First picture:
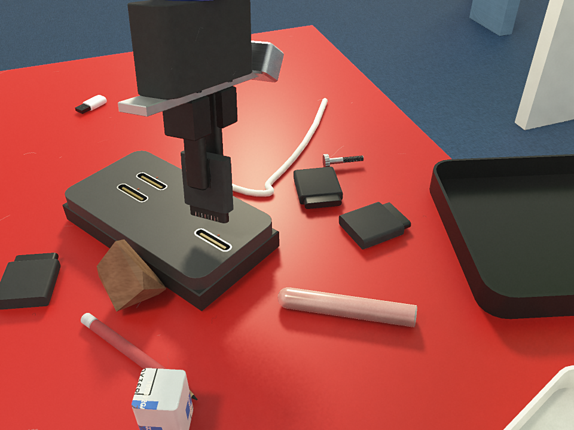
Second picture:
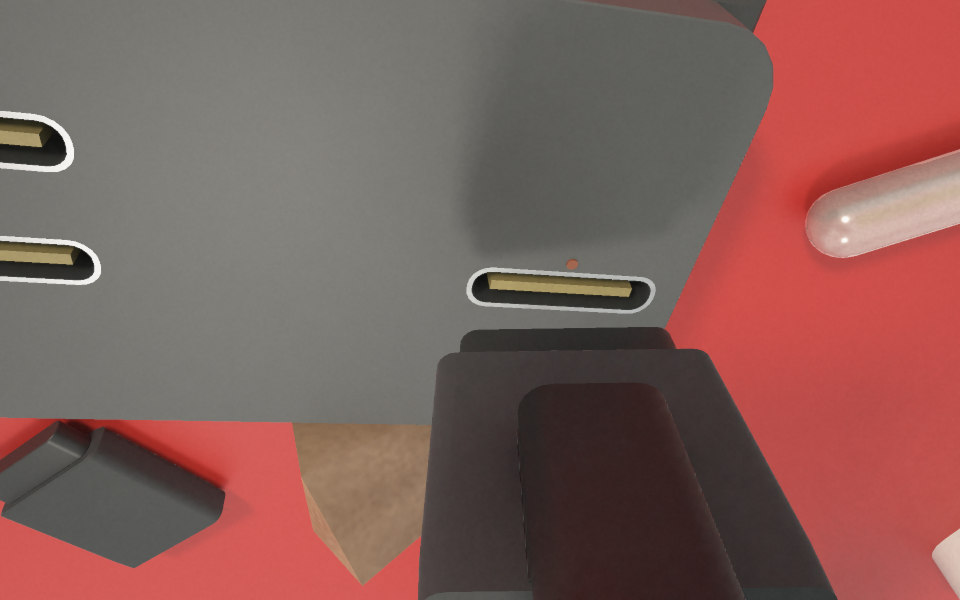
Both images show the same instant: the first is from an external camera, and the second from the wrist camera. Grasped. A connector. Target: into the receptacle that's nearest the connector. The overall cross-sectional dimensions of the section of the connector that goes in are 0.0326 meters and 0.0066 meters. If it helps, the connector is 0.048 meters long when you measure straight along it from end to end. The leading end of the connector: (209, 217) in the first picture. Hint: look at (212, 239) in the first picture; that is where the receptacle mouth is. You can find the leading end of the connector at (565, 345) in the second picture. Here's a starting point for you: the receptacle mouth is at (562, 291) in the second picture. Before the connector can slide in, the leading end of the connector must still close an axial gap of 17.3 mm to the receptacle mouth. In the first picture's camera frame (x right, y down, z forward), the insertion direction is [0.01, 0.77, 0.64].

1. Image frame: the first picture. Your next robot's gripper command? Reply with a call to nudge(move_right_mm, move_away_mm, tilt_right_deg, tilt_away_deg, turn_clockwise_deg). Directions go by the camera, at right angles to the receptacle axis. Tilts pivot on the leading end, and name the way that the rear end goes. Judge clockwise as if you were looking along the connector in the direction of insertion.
nudge(0.2, -5.3, -3, -14, 10)
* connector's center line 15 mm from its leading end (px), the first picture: (208, 198)
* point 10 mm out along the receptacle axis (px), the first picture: (211, 229)
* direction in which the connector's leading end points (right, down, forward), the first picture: [0.00, 0.90, 0.43]
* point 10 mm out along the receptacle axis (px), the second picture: (575, 329)
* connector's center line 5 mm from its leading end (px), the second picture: (569, 363)
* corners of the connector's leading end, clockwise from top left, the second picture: (460, 329), (672, 325), (667, 361), (461, 365)
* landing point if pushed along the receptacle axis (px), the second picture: (544, 275)
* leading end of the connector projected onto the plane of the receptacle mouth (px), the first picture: (211, 235)

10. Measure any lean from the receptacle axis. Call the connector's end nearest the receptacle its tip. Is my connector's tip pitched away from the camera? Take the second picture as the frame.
Yes.

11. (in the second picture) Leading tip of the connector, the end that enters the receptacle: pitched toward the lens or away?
Away
